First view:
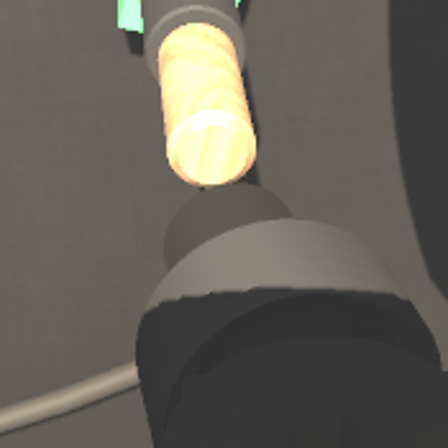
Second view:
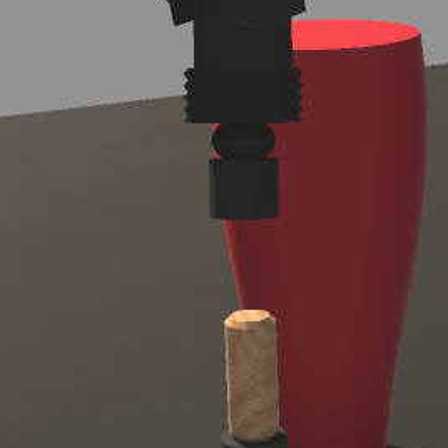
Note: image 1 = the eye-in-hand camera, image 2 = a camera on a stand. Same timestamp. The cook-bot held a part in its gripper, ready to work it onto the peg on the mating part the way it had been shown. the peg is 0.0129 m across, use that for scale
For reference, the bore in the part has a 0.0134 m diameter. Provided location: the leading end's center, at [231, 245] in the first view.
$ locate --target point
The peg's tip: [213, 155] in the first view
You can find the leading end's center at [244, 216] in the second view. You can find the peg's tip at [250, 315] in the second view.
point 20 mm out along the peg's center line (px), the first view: [226, 233]
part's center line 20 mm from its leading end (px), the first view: [265, 326]
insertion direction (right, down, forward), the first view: [-0.13, -0.63, 0.76]
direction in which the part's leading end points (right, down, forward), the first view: [-0.22, -0.51, 0.83]
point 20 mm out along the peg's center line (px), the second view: [247, 239]
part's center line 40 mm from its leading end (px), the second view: [242, 56]
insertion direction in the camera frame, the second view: [0.03, 0.98, 0.22]
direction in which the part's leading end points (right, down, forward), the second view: [0.01, 1.00, 0.05]
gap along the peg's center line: 25.3 mm
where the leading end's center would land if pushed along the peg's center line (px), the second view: [247, 313]
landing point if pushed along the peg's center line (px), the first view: [213, 144]

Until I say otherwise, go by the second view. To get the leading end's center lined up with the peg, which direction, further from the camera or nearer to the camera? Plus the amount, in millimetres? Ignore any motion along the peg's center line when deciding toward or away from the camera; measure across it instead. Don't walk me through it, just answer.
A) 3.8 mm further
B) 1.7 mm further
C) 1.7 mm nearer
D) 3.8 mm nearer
C

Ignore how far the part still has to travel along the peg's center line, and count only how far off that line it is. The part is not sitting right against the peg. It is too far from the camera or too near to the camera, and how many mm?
Too far from the camera, by 1.7 mm.

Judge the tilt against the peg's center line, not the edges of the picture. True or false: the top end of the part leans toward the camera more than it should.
False

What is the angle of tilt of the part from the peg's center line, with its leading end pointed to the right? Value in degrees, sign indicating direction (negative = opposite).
-2

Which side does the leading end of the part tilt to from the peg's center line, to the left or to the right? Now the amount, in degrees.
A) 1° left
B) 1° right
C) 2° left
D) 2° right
C
